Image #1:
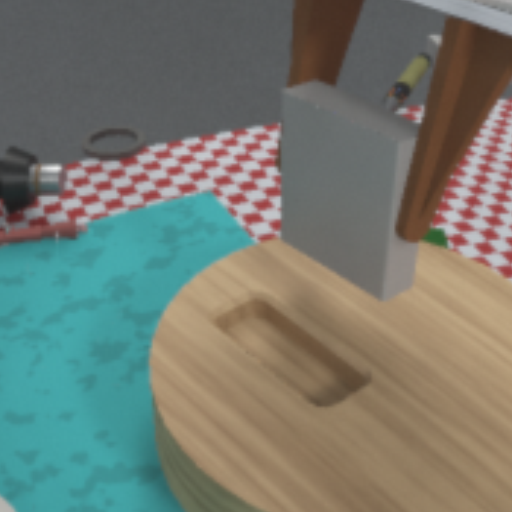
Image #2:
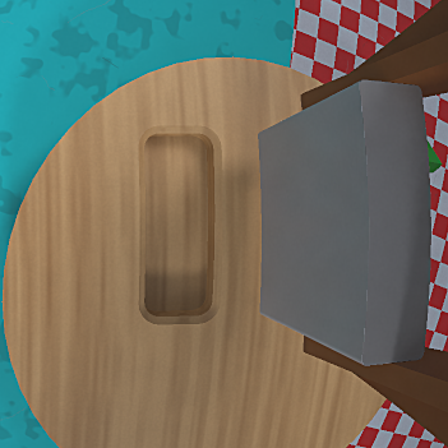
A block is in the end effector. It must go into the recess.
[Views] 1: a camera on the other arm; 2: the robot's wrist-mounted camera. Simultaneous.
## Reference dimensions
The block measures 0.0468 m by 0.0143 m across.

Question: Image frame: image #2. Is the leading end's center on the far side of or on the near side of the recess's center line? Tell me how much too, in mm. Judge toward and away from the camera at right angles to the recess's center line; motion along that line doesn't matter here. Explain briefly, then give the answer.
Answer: Image #2: leading end at (285, 223), recess at (182, 226)
Image #1: leading end at (344, 261), recess at (288, 344)
Let g be the gap along the axis, d the offset away from image #2's camera, and s the offset downward in image #2
s ≈ -6.8 mm
In image #2 it looks 26.6 mm out along the axis: 0.23 g + 0.97 d + 0.09 s = 26.6
In image #1 it looks 28.1 mm out along the axis: 0.75 g + 0.37 d - 0.55 s = 28.1
Solving: g = 21.1 mm, d = 23.0 mm
=> 23.0 mm to the far side
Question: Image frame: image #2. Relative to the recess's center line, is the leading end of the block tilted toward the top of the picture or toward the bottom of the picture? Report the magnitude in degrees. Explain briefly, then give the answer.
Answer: Leading end at (285, 223)
50 mm back along its center line: (391, 222)
If it were straight, that would be at (391, 241)
The difference has a component of 18.2 px toward the top of the picture
At about 5.91 px/mm, that's 18.2 / 5.91 = 3.1 mm
Its back end leans asin(3.1 / 50) = 4° that way, so its leading end points toward the bottom of the picture
=> 4° down
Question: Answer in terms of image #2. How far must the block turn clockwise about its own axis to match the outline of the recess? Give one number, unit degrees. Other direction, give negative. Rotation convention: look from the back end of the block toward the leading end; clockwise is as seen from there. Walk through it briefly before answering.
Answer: Across its leading end, its midline runs from (281, 131) to (283, 314)
Matched to the recess, that would run from (281, 131) to (283, 314)
So it's rolled about 0°
=> 0
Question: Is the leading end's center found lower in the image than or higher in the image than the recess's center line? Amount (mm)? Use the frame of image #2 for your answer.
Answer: 6.8 mm higher
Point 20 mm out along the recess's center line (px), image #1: (292, 295)
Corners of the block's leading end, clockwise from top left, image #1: (278, 239), (310, 225), (414, 286), (383, 303)
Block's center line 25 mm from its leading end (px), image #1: (349, 193)
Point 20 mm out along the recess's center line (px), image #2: (198, 231)
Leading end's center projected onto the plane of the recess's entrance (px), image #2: (258, 218)
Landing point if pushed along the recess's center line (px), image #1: (337, 312)
